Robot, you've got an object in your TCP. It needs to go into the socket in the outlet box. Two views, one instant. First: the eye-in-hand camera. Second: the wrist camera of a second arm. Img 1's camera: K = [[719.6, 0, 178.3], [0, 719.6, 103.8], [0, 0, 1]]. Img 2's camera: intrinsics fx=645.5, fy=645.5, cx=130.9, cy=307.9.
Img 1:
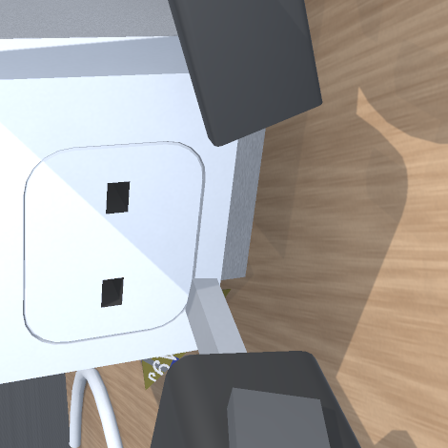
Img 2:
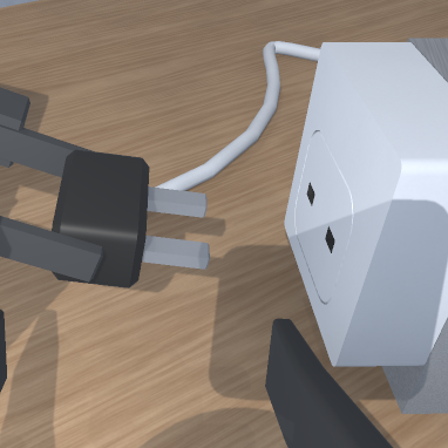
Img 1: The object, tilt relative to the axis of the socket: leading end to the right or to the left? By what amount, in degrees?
7.2° right
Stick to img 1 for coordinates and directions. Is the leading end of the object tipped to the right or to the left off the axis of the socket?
right
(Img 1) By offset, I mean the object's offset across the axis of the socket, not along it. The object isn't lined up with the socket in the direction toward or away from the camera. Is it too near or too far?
Too far
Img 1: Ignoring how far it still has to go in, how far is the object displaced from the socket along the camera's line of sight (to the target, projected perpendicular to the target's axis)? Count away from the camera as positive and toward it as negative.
+1.4 mm
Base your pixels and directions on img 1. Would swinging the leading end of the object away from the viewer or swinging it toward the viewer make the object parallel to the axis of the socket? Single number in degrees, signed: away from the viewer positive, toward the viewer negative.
1.0
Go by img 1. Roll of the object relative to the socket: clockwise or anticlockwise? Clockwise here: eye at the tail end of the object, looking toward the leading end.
clockwise
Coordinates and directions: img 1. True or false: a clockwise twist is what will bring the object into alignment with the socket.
False
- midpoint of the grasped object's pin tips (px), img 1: (188, 345)
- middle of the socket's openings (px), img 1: (115, 246)
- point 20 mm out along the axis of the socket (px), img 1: (143, 308)
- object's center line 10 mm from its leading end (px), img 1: (203, 394)
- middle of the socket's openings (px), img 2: (319, 216)
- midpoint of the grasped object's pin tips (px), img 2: (207, 230)
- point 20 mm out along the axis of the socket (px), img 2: (248, 216)
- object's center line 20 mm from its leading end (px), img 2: (136, 221)
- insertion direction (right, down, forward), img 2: [1.00, -0.01, 0.03]
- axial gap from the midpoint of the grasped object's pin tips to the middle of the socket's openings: 31.2 mm
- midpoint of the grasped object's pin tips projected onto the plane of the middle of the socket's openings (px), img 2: (317, 229)
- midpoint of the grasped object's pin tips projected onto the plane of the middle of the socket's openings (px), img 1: (135, 242)
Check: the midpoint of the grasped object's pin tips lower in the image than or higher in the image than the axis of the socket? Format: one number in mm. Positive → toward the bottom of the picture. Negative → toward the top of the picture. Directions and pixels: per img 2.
3.7
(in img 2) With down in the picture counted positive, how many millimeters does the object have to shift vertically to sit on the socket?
-3.7 mm
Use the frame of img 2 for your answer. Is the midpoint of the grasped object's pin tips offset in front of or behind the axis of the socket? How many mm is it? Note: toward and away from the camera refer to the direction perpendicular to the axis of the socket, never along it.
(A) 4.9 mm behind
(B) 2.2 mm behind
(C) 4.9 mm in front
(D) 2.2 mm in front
B
